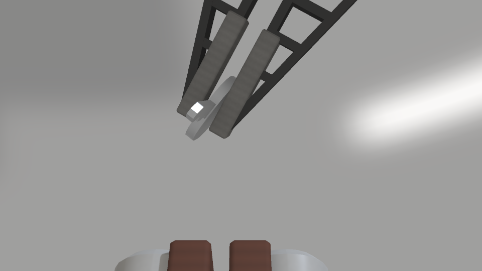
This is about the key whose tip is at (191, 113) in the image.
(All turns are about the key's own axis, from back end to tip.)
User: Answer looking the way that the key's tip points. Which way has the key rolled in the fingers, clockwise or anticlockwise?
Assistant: anticlockwise
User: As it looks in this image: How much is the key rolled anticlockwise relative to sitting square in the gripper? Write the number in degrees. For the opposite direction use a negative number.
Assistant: -9
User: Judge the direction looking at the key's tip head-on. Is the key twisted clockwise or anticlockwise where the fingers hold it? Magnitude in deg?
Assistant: clockwise, 9°
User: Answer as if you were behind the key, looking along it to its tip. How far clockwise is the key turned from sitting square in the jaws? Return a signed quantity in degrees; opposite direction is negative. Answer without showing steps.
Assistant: -9
